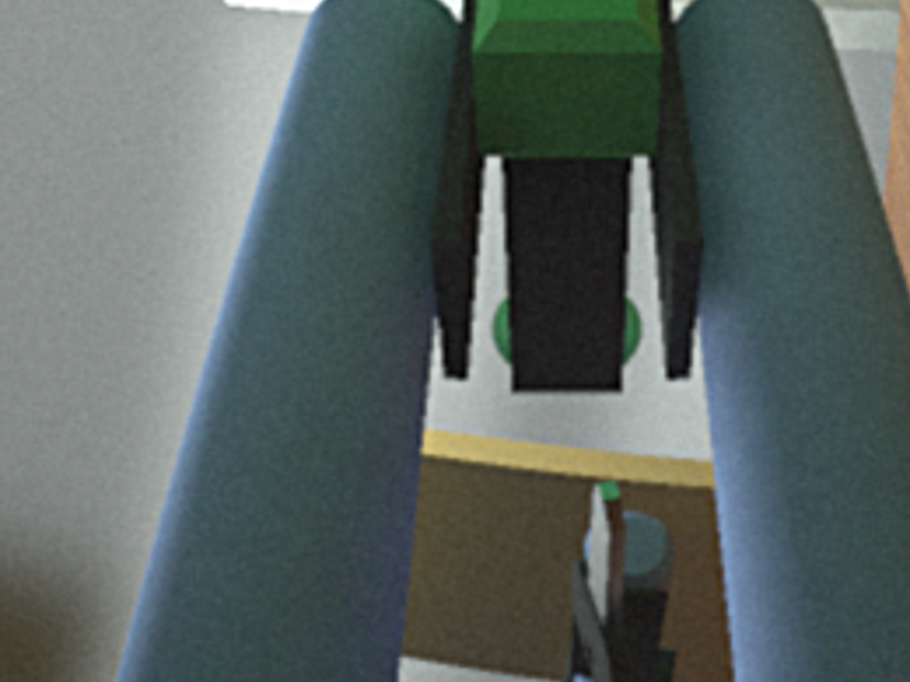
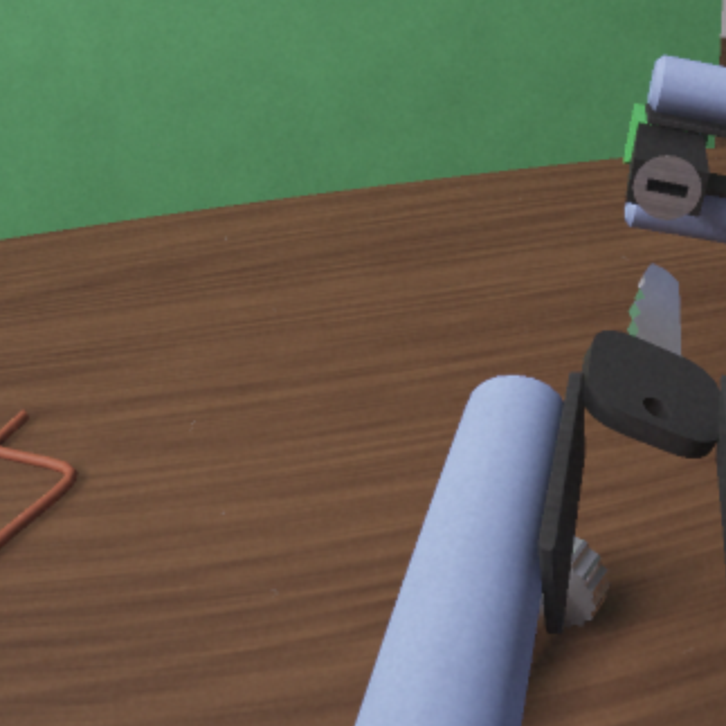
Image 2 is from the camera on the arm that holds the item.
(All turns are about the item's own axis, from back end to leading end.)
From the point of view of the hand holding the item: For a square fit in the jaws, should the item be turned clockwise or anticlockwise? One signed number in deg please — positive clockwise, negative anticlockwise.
-25.2
